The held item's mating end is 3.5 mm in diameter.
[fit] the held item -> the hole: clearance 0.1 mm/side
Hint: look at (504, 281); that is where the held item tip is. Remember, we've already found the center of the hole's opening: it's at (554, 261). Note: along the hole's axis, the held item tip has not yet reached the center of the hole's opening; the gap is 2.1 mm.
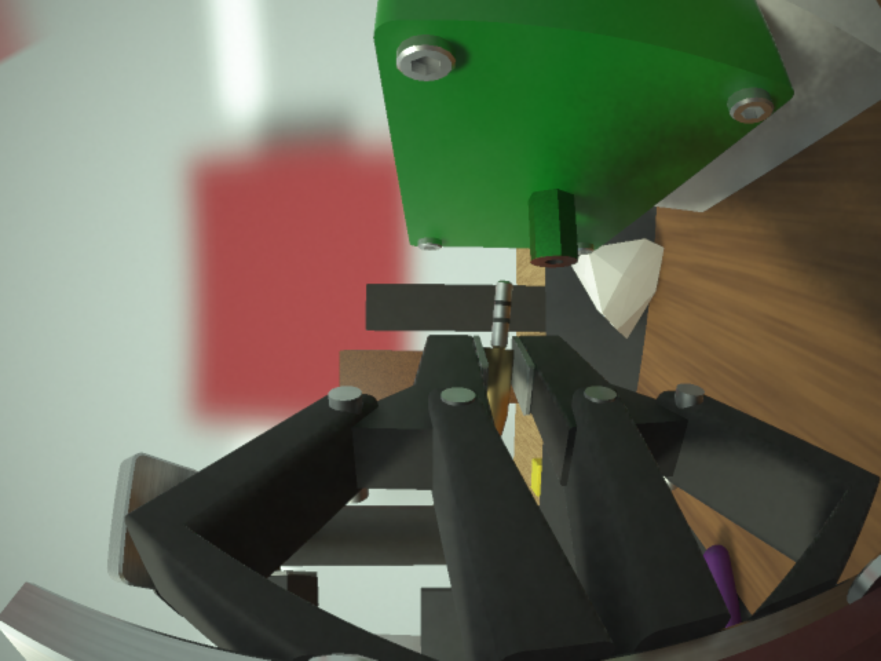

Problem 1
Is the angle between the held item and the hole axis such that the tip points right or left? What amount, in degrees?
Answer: right, 6 degrees

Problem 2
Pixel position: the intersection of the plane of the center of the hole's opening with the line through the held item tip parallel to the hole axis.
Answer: (504, 271)

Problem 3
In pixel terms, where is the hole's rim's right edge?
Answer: (563, 261)

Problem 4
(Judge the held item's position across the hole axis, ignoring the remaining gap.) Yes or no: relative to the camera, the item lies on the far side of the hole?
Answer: Yes

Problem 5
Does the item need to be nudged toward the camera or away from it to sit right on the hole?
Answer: Toward it

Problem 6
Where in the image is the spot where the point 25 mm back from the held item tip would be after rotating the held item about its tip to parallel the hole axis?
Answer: (505, 402)
